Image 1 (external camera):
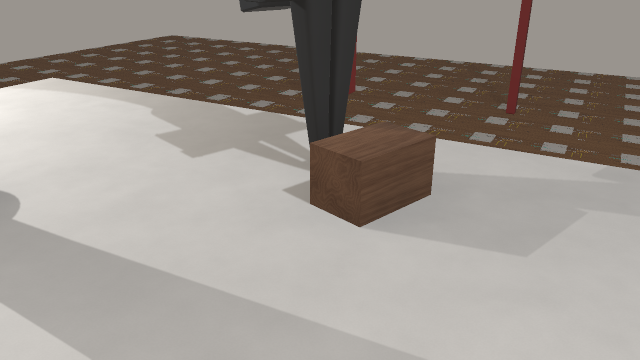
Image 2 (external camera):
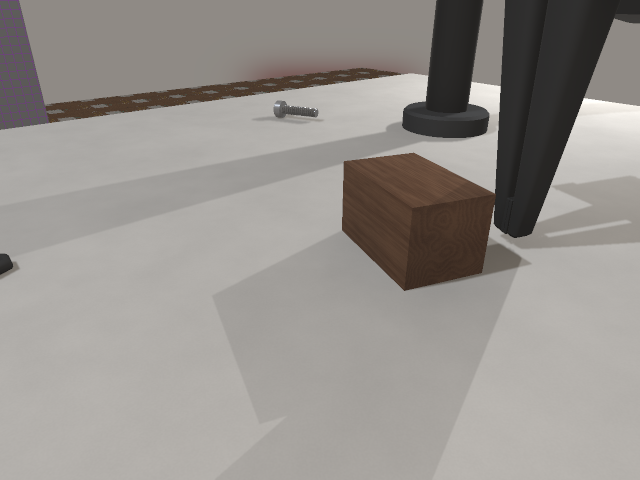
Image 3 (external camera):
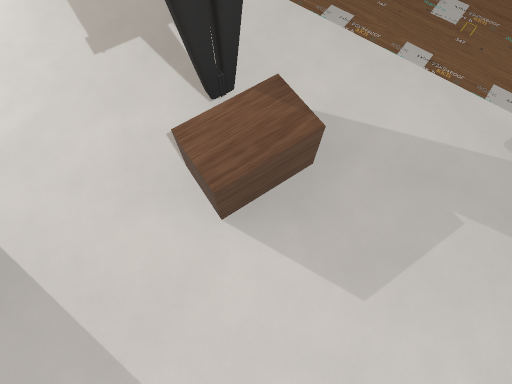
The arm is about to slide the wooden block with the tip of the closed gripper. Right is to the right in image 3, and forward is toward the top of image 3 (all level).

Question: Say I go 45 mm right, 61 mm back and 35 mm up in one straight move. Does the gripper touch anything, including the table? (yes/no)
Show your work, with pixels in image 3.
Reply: Path of the gripper's tip: (219, 90) to (288, 132)
Height above the table: 7 mm to 42 mm
After 34 mm, a finger hits the wooden block at (262, 81).
Answer: yes
